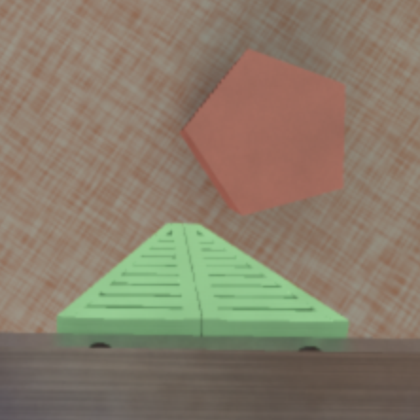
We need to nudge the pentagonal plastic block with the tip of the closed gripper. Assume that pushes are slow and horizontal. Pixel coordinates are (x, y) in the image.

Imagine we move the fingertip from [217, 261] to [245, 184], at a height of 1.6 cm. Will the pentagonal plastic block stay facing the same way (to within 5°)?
Yes

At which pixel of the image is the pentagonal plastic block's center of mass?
[263, 134]

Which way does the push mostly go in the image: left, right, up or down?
up
